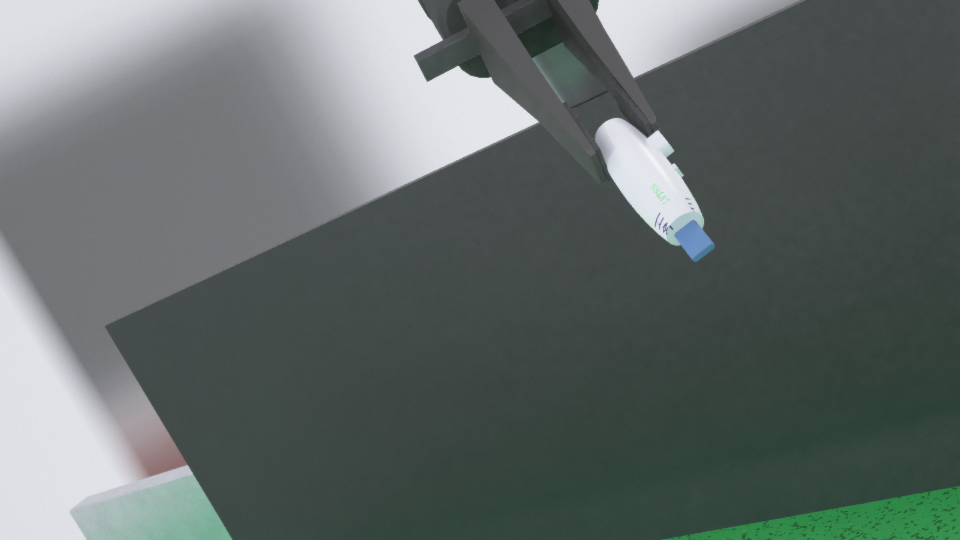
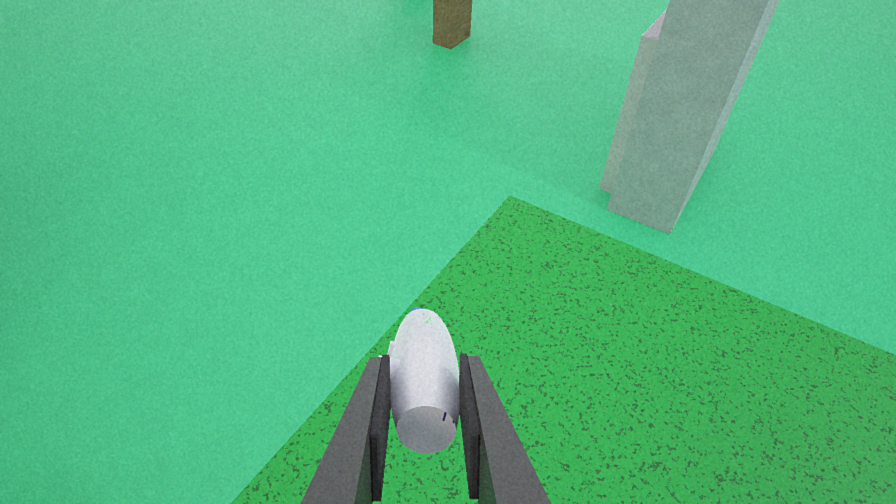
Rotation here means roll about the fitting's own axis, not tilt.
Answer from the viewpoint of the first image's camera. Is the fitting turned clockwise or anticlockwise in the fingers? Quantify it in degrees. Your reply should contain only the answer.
Anticlockwise, 14°

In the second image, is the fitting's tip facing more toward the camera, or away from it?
Away
